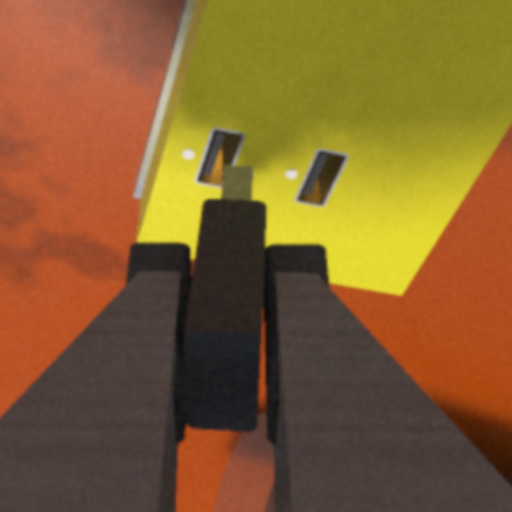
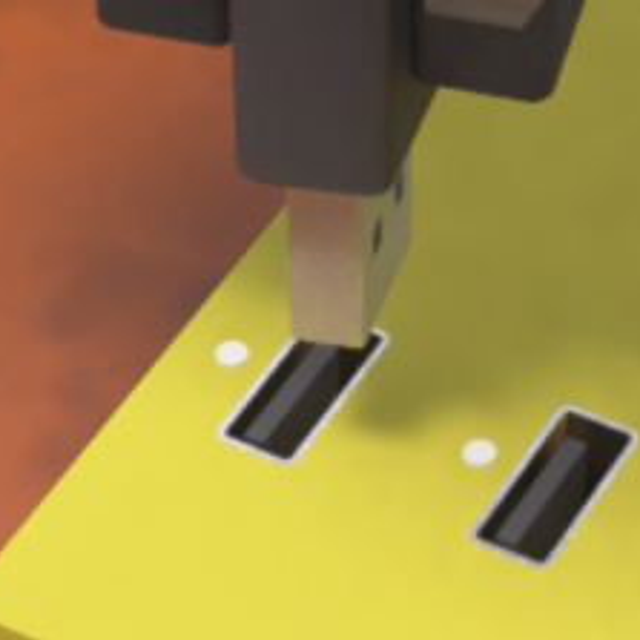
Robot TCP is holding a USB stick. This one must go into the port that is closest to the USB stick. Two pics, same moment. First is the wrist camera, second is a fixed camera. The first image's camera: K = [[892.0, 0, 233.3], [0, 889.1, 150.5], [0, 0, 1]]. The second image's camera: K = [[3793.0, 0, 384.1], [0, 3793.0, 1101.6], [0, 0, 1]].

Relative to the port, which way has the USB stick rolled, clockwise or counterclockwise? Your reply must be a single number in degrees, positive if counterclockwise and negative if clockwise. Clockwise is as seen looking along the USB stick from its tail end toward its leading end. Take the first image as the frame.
14
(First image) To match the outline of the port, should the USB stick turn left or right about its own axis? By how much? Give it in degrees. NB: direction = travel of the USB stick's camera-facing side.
Right, 14°
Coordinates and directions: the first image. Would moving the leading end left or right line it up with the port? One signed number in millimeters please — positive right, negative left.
-3.1
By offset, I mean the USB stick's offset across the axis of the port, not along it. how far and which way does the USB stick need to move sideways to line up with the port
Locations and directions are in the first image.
3.1 mm left
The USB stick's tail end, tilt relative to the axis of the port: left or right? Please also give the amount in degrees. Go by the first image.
Left, 3°
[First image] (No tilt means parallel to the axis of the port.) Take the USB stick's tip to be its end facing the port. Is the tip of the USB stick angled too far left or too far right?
Too far right
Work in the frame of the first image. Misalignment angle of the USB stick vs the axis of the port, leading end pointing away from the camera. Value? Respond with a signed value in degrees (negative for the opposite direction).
9
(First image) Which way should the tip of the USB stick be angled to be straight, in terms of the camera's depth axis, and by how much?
Toward the camera, 9°
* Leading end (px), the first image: (238, 196)
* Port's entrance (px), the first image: (219, 158)
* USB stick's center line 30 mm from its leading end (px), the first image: (226, 335)
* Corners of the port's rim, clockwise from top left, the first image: (214, 129), (243, 134), (223, 186), (196, 181)
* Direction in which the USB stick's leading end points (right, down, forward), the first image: [0.06, -0.56, 0.83]
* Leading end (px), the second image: (352, 289)
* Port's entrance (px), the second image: (304, 386)
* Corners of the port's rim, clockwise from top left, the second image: (319, 312), (385, 338), (288, 462), (221, 435)
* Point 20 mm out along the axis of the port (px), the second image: (299, 136)
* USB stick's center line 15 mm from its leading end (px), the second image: (348, 67)
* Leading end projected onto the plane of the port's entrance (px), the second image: (353, 393)
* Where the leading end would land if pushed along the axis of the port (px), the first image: (238, 158)
